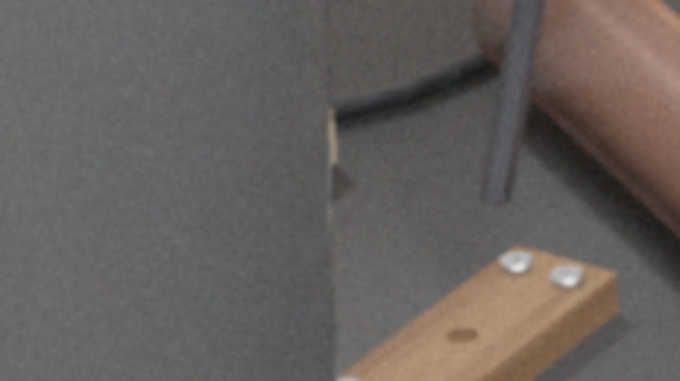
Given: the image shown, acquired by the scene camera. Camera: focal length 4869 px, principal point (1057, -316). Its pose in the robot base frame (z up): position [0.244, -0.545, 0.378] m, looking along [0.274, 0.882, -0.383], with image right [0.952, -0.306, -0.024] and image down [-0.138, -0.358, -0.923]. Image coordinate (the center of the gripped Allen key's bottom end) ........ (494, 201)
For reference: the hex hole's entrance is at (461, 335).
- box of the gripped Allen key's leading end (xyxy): [479, 196, 509, 205]
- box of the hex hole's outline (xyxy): [445, 327, 478, 343]
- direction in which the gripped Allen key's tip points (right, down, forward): [-0.18, 0.97, 0.14]
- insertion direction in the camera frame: [0.02, 0.92, 0.38]
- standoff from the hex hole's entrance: 15 mm
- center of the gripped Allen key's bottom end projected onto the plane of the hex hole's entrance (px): (502, 300)

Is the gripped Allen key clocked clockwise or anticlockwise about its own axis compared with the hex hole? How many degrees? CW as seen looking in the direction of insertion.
Unclear from this view: probably between 23.0° clockwise and 20.0° anticlockwise. I'd look again from closer, or from another side.

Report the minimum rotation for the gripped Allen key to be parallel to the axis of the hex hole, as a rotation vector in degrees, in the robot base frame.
[10, -16, 0]

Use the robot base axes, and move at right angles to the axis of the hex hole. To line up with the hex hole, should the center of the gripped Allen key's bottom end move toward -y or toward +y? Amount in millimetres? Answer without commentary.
7 mm -y

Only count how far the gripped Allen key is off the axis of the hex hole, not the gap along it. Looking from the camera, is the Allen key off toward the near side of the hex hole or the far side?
Far side

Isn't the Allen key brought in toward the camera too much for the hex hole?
No

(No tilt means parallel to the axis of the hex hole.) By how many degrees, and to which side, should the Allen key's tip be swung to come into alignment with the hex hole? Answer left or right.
13.9 degrees, right

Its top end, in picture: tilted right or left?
right

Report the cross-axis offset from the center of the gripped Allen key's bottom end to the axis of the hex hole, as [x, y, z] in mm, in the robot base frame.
[-7.0, -7.4, 0.0]

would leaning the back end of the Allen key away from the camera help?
no

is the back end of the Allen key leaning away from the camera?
yes

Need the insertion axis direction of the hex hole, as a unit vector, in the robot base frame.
[0.00, 0.00, -1.00]
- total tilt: 18.6°
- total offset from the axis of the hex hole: 10 mm
